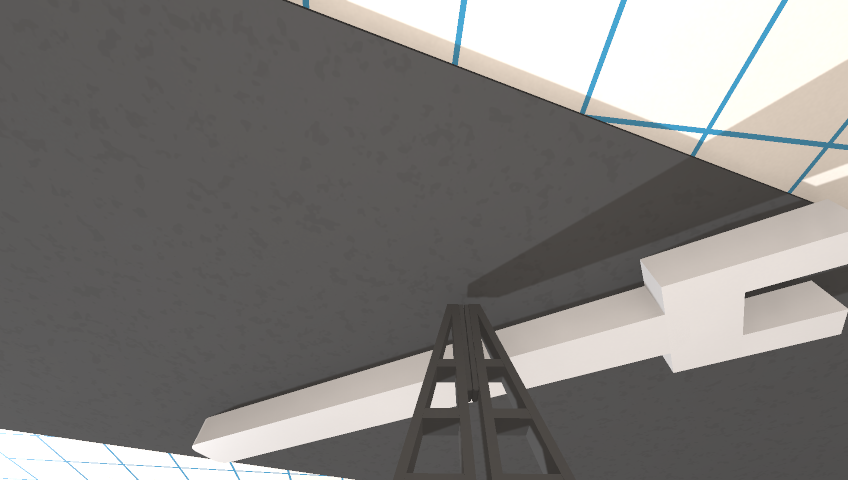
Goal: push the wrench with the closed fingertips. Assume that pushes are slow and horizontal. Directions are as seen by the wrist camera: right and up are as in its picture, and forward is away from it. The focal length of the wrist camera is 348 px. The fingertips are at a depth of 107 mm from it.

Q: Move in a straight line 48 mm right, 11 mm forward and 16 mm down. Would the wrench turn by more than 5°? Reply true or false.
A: true
